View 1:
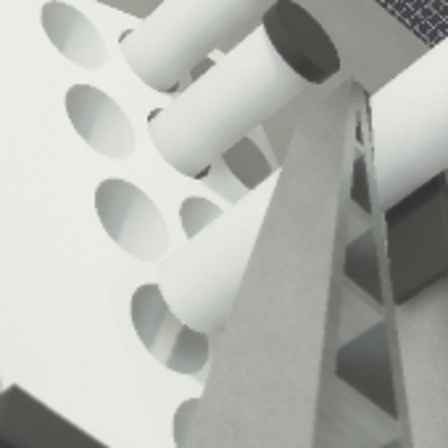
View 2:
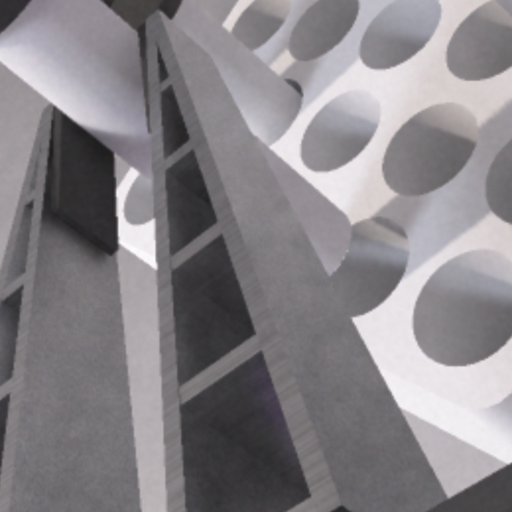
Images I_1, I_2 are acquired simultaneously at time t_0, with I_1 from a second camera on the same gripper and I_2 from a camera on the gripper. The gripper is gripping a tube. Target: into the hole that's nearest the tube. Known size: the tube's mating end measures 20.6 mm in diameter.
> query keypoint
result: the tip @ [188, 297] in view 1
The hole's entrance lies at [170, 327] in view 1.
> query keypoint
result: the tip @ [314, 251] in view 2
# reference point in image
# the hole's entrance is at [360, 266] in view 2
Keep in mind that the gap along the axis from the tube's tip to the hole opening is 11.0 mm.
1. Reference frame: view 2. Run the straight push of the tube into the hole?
Not yet. Shift the tube 3.6 mm up in the image. Then guide it straight in.
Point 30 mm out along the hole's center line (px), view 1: [258, 265]
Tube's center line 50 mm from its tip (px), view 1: [351, 175]
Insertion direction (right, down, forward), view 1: [-0.74, 0.57, 0.36]
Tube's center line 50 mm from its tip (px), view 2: [151, 115]
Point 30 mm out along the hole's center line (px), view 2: [270, 193]
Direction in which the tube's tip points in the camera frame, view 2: [0.71, 0.60, 0.37]
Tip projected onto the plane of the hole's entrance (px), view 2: [347, 276]
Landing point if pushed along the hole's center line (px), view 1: [158, 319]
